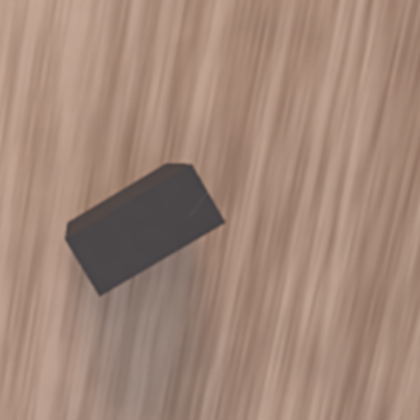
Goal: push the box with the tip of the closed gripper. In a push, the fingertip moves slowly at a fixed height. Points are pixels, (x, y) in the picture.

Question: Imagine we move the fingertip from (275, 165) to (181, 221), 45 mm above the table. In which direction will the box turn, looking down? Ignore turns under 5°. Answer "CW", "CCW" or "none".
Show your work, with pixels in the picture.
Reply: In the picture, it goes mostly left.
The center of mass is at (136, 222).
The push's line passes below the center of mass.
Pushing left, below the center of mass, turns it clockwise.
Answer: CW
